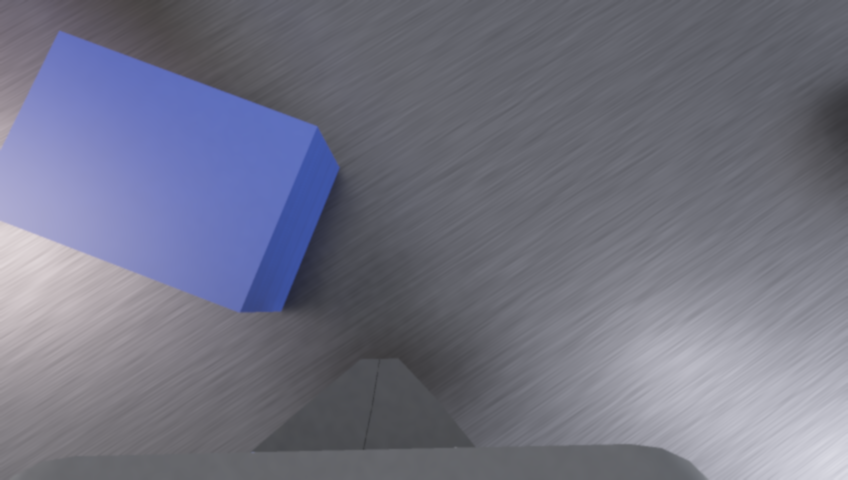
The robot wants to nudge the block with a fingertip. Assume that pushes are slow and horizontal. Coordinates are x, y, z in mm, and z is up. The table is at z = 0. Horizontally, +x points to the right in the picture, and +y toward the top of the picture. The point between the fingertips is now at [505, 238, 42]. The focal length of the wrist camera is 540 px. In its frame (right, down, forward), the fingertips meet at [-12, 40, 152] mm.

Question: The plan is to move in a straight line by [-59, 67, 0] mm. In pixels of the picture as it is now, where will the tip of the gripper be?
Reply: [182, 152]

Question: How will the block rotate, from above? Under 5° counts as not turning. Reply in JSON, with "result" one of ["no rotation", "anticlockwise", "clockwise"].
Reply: {"result": "anticlockwise"}
